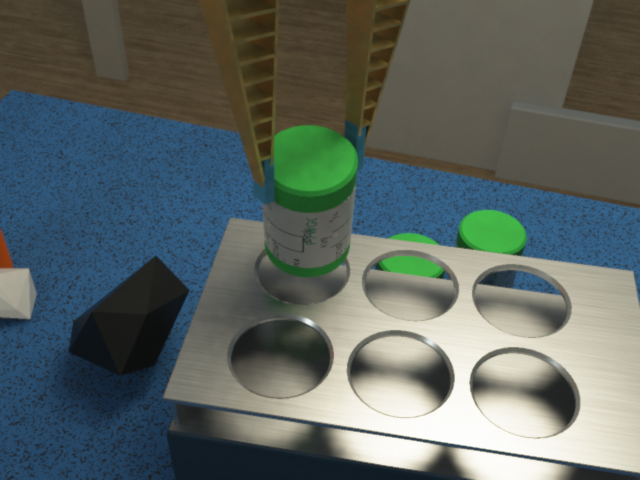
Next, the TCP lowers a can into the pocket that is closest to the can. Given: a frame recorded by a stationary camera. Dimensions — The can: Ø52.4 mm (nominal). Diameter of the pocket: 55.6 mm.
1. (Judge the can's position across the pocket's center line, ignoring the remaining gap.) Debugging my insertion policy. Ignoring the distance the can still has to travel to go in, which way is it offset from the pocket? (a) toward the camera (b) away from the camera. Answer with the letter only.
b
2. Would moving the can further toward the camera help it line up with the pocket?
Yes
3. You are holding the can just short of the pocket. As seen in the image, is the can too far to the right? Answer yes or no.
Yes
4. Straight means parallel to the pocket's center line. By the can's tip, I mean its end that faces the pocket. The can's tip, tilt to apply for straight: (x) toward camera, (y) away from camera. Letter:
x
